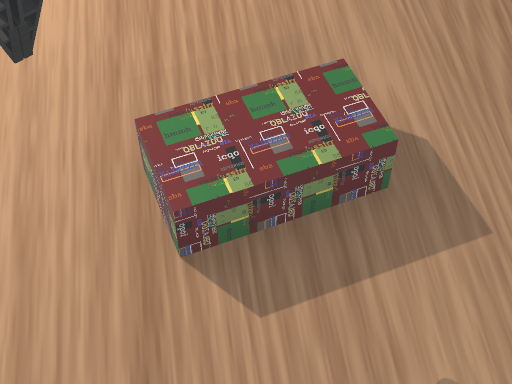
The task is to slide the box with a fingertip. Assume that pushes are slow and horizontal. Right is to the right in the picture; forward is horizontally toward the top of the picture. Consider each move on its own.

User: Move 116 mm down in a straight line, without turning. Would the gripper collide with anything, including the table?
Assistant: No.

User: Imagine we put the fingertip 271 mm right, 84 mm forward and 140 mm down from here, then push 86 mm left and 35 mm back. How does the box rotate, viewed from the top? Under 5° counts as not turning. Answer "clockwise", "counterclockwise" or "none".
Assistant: none

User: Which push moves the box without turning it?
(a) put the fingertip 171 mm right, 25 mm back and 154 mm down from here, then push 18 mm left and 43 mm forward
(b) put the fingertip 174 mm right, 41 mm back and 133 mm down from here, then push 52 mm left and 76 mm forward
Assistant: (a)
